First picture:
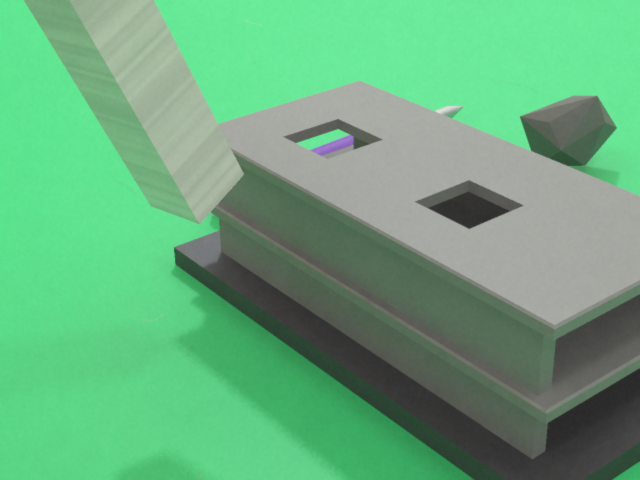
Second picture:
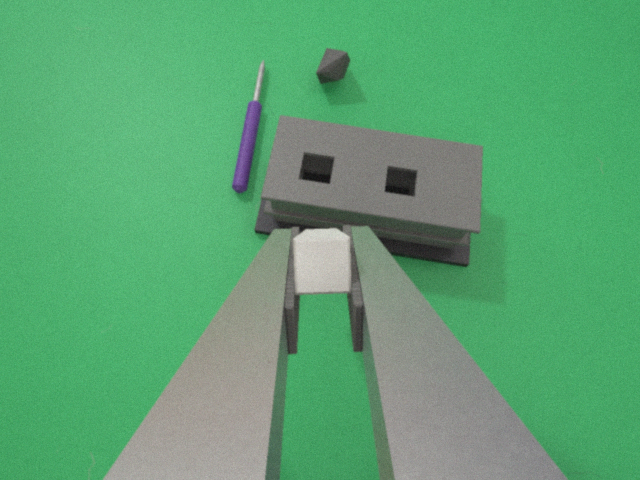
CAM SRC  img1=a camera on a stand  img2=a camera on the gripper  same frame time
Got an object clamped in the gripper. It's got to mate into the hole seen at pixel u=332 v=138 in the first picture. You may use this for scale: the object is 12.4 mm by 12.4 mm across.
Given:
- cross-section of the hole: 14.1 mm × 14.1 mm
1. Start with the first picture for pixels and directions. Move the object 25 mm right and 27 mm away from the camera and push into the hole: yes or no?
No. Tilt the object's back end 18° right and 16° away from the camera, pivoting on its tip. Turn it 11° clockwise, as seen from its back end. Then make that move, and slide it straight in.
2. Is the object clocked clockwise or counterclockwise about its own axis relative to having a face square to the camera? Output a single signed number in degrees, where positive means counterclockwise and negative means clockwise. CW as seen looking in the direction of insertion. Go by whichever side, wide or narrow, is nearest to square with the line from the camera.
29
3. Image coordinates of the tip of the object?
(198, 192)
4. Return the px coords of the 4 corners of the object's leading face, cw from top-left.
(196, 163), (240, 178), (200, 223), (156, 207)
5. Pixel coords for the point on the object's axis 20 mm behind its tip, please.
(150, 107)
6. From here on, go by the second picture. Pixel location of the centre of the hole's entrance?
(316, 167)
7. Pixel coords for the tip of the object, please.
(321, 244)
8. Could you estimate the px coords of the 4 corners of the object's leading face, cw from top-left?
(307, 230), (334, 229), (335, 257), (308, 258)
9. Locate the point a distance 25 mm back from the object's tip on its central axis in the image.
(321, 248)
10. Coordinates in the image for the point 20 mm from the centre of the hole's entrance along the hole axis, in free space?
(317, 142)
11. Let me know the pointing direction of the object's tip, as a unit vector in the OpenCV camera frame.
[0.00, -0.05, 1.00]
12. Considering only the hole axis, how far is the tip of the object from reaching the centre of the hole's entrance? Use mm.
3 mm
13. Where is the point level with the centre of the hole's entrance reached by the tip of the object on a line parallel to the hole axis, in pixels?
(321, 246)
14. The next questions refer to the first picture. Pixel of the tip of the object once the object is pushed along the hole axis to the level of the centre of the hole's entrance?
(199, 206)
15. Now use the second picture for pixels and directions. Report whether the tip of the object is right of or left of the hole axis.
Right
